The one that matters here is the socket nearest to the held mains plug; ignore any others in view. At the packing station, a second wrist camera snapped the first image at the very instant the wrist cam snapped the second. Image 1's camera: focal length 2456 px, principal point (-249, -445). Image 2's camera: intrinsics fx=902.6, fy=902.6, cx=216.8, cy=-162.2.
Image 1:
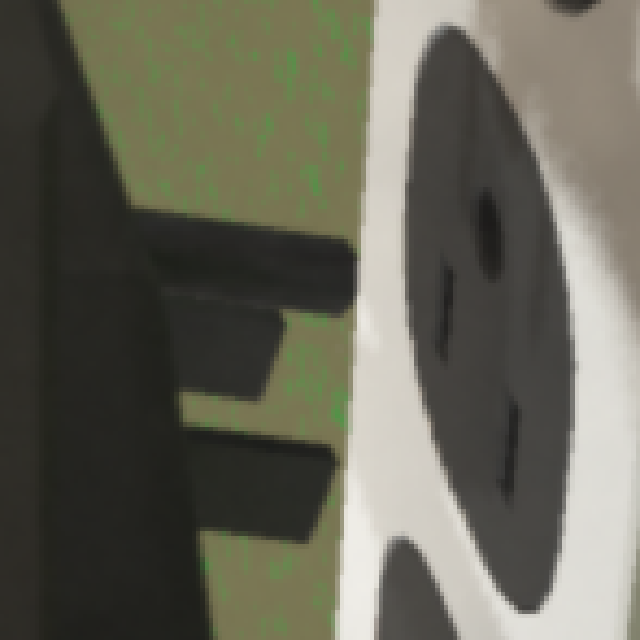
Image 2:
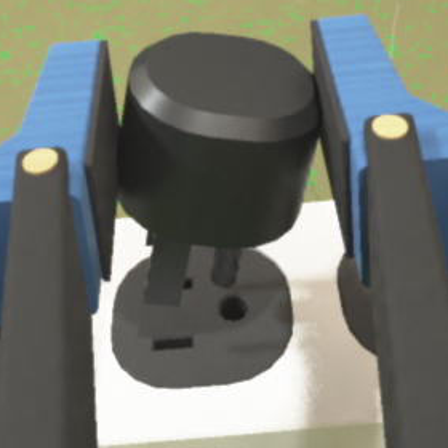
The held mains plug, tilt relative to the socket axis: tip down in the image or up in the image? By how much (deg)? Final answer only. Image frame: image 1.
Down, 11.0°
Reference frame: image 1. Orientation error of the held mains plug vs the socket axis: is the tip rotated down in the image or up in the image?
Down
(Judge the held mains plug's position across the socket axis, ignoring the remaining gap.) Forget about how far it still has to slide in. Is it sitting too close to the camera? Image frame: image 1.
Yes
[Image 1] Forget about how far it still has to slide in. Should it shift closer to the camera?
No
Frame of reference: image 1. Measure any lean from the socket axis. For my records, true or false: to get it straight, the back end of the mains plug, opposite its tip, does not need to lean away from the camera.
False
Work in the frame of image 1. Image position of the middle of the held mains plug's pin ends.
(321, 357)
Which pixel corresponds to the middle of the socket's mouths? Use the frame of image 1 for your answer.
(479, 309)
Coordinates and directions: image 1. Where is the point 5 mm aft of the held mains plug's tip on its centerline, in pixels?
(243, 345)
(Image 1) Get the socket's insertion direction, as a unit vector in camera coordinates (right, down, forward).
[1.00, -0.05, 0.03]
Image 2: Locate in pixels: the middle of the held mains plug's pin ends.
(190, 276)
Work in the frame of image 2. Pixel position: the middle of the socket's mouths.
(201, 309)
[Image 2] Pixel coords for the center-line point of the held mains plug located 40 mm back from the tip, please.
(226, 88)
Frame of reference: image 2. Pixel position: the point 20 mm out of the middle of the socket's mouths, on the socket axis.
(191, 225)
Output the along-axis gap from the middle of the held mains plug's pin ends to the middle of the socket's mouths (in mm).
10.5 mm
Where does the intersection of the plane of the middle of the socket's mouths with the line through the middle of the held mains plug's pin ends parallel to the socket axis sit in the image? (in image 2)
(195, 320)
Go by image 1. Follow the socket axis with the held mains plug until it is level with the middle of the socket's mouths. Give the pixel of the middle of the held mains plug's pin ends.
(489, 346)
